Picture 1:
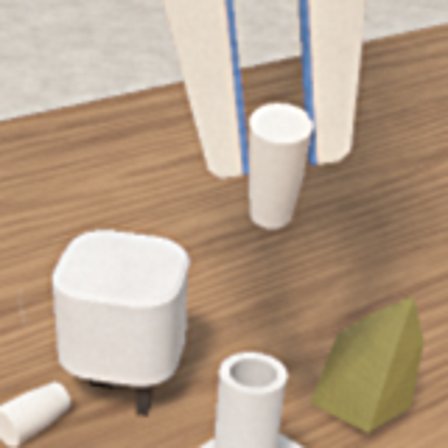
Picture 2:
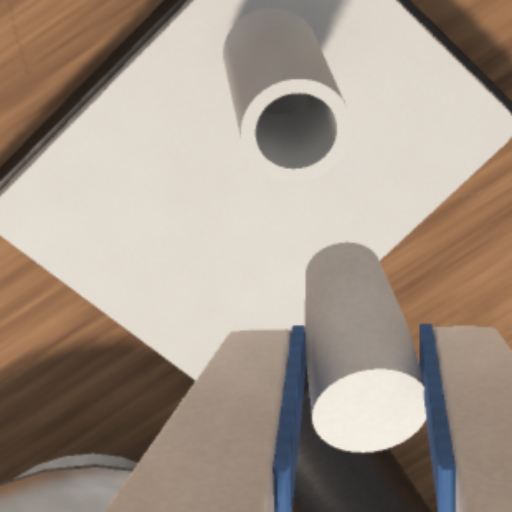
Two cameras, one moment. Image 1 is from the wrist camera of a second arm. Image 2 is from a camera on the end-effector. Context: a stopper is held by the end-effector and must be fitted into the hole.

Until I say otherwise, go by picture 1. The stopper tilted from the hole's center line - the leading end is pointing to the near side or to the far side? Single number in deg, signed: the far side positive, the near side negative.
12
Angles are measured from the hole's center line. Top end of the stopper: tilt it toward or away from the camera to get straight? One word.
away
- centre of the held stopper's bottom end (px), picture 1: [271, 214]
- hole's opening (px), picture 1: [253, 372]
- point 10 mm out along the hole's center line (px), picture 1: [256, 341]
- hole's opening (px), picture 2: [296, 131]
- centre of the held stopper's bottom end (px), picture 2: [343, 271]
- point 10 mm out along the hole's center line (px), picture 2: [304, 157]
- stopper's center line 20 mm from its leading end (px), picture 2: [366, 388]
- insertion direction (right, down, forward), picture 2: [-0.15, -0.38, 0.91]
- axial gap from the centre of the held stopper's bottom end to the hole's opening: 45.3 mm
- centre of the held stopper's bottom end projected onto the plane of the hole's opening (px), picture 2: [296, 131]
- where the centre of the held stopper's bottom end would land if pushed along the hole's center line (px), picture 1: [253, 372]
